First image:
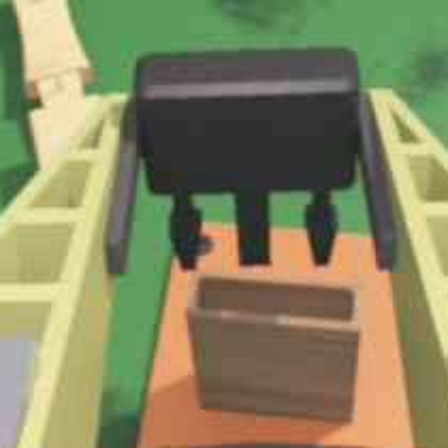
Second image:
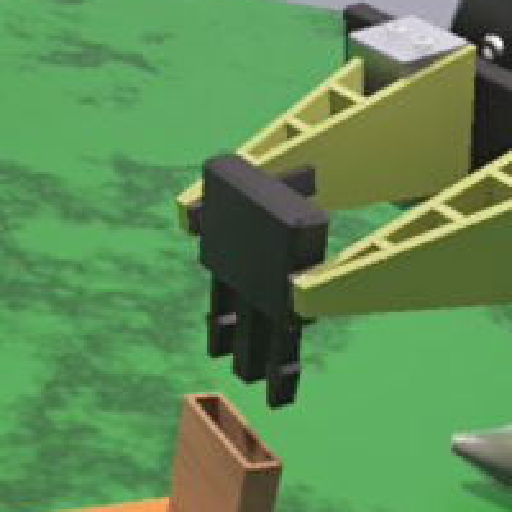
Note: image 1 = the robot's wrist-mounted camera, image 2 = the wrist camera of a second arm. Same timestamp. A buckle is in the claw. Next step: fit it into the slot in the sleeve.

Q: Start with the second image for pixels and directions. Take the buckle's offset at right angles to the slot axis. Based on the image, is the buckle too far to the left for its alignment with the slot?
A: No
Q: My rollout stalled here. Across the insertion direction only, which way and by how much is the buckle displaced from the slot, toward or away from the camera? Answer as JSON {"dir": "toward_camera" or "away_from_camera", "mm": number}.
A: {"dir": "toward_camera", "mm": 2.2}
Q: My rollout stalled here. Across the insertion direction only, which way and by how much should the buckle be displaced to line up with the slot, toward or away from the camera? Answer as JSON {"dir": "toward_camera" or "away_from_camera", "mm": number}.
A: {"dir": "away_from_camera", "mm": 2.2}
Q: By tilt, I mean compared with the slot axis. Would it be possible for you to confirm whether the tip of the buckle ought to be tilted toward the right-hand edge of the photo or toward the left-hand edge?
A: It ought to be tilted toward the left-hand edge.
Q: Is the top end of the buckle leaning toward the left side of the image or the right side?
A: Left side
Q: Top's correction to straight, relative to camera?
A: 4° away from the camera.
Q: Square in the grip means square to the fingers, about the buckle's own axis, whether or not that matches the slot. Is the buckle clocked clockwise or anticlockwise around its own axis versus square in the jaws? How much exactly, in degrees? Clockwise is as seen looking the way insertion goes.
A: 0 deg
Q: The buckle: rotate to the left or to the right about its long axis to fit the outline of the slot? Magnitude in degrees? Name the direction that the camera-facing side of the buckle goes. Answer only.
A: Left, 7 deg
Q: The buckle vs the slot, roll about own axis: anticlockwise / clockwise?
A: Anticlockwise
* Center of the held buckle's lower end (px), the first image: [254, 254]
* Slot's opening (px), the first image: [274, 298]
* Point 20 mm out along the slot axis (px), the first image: [272, 226]
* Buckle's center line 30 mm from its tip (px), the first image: [248, 106]
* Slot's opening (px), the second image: [232, 428]
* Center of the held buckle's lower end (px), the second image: [250, 377]
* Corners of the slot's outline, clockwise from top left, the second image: [192, 397], [217, 395], [275, 461], [249, 464]
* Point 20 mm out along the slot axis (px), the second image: [249, 333]
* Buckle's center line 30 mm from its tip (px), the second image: [262, 224]
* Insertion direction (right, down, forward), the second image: [-0.23, 0.81, 0.54]
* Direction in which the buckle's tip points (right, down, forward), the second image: [-0.14, 0.78, 0.61]
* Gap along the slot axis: 12.4 mm
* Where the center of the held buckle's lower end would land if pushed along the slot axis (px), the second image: [239, 435]
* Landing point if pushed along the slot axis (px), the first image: [257, 297]
